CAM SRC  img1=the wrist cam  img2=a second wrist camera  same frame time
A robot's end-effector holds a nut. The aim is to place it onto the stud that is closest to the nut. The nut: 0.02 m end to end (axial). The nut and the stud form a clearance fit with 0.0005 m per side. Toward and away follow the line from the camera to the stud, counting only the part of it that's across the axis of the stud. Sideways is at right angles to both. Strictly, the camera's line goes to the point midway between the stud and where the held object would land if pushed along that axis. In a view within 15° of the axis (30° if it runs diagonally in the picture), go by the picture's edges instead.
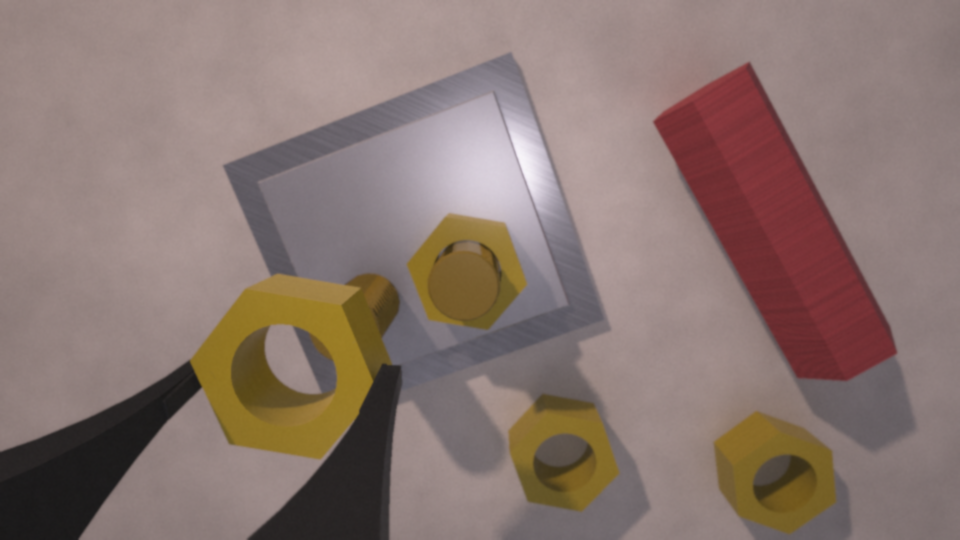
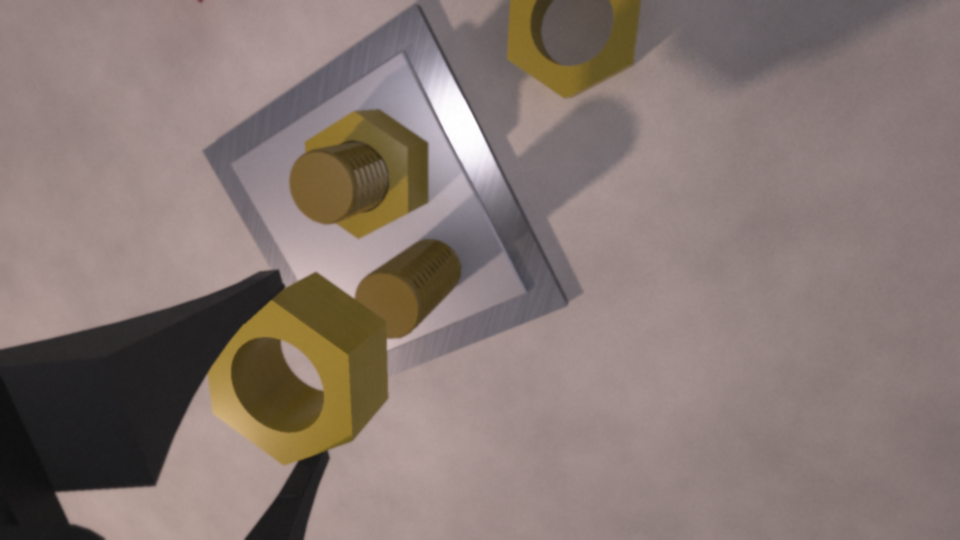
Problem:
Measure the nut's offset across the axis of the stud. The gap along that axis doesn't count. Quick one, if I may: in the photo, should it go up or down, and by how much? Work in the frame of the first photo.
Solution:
Down, 3.8 mm

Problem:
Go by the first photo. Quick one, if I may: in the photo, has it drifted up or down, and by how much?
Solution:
Up, 3.8 mm
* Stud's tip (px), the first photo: [343, 330]
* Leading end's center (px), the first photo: [311, 349]
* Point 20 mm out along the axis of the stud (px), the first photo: [325, 348]
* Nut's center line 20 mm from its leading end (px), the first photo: [284, 375]
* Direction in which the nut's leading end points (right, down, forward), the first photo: [0.02, -0.16, 0.99]
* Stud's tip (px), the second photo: [386, 306]
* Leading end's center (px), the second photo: [321, 349]
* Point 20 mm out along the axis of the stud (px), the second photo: [357, 330]
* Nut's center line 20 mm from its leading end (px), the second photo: [277, 385]
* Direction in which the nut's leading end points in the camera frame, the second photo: [0.27, -0.29, 0.92]
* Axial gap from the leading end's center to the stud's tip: 3.32 cm
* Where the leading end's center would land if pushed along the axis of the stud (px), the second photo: [375, 306]
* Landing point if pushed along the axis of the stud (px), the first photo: [342, 319]

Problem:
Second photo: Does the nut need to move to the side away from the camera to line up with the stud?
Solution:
No

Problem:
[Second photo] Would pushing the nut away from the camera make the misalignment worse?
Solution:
Yes
